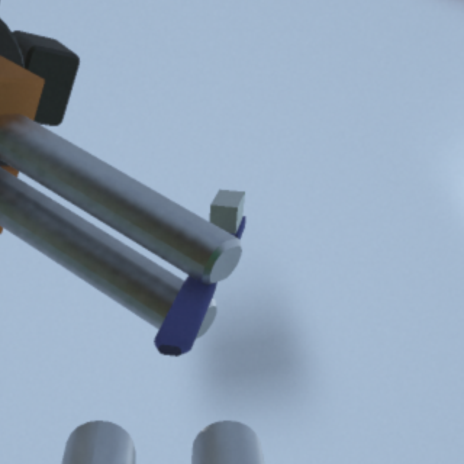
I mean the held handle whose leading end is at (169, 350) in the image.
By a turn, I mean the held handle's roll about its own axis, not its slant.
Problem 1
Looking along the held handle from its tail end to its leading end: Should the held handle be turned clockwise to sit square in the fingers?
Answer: no
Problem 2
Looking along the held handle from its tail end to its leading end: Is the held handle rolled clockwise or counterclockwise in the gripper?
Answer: clockwise
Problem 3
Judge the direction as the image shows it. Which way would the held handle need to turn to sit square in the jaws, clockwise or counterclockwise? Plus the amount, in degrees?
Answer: clockwise, 17°
